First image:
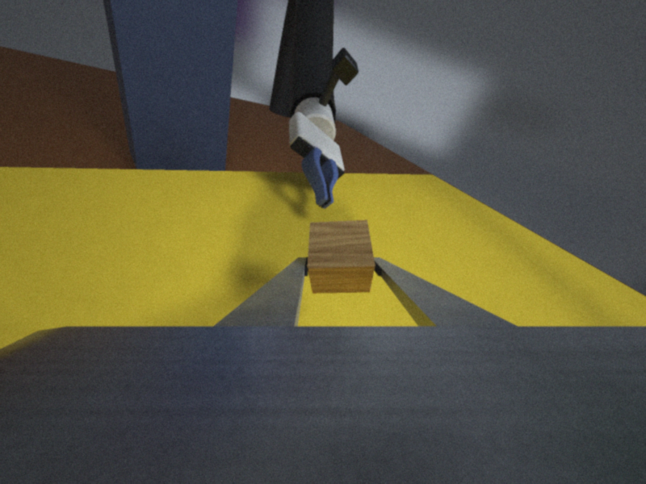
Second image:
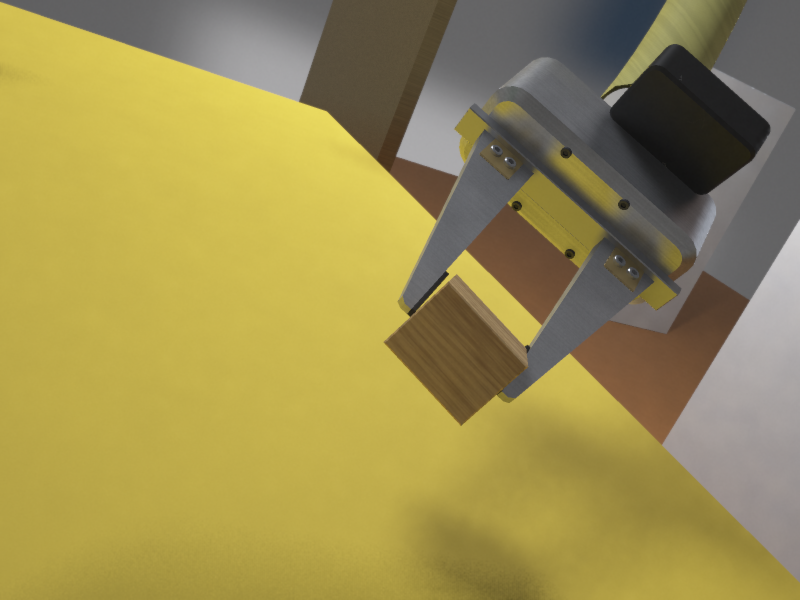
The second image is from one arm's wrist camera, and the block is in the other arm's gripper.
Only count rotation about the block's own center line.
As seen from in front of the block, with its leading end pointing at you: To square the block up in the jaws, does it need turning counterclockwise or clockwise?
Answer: counterclockwise
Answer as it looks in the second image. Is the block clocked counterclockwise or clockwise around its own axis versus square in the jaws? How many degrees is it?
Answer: clockwise, 4.7°
